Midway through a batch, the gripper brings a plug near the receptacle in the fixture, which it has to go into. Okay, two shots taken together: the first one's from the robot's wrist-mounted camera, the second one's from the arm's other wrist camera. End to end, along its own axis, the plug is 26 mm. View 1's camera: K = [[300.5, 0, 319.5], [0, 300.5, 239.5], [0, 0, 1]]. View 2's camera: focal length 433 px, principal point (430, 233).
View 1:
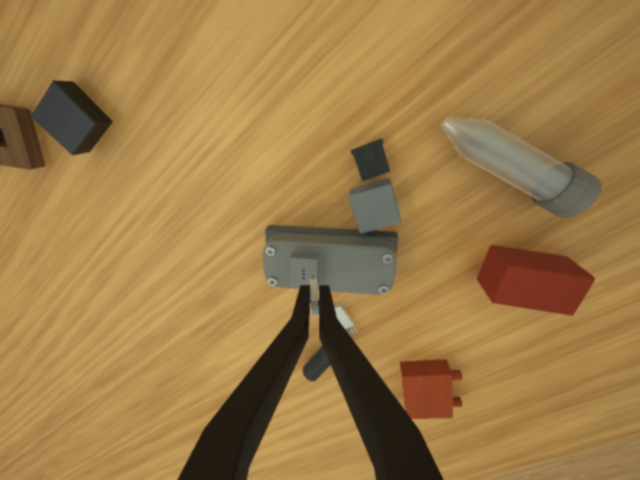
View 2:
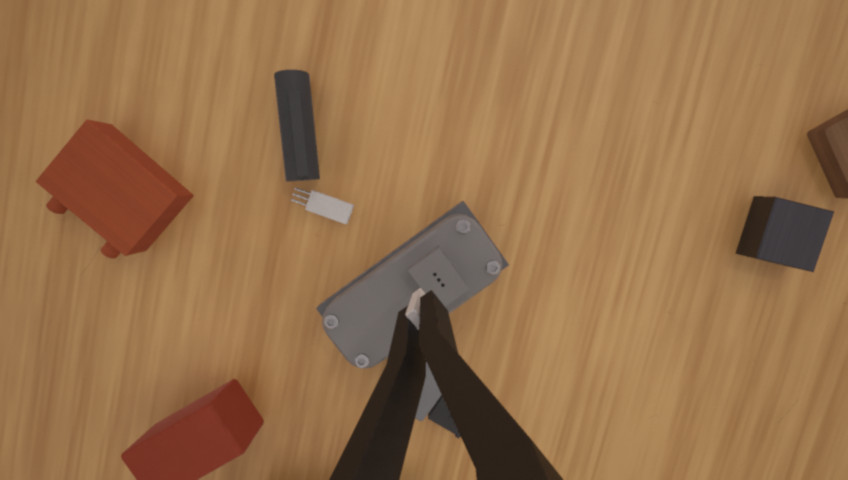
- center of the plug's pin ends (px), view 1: (313, 279)
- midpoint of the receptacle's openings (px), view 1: (303, 274)
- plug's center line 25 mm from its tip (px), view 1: (315, 307)
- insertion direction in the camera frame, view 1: [0.11, -0.42, 0.90]
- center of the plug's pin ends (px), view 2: (426, 292)
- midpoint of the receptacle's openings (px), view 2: (438, 280)
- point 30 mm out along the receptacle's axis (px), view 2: (442, 301)
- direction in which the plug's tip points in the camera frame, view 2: [0.09, -0.24, 0.97]
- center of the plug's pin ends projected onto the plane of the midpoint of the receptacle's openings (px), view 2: (426, 289)
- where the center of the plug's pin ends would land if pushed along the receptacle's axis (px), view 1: (314, 275)

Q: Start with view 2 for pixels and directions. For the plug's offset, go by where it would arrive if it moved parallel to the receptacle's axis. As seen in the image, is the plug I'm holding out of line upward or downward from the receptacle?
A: downward

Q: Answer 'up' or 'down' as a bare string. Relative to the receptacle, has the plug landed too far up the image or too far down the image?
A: down

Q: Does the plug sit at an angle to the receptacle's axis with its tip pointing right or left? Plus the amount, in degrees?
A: right, 6°

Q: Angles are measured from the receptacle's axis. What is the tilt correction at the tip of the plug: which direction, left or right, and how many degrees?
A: Left, 6°

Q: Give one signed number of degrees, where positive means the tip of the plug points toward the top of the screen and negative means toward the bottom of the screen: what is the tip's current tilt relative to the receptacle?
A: 7

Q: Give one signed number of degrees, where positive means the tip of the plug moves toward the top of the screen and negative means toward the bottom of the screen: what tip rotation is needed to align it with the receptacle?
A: -7

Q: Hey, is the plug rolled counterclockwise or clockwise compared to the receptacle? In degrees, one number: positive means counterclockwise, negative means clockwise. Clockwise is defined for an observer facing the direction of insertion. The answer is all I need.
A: 3

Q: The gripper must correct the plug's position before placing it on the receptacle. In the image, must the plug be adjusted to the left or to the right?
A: To the right

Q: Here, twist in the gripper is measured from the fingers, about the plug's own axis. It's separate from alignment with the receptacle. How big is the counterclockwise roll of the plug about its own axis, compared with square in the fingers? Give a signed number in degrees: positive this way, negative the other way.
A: 3

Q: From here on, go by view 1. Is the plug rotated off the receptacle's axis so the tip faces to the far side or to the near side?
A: far side

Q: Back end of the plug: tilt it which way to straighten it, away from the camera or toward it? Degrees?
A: Away from the camera, 4°
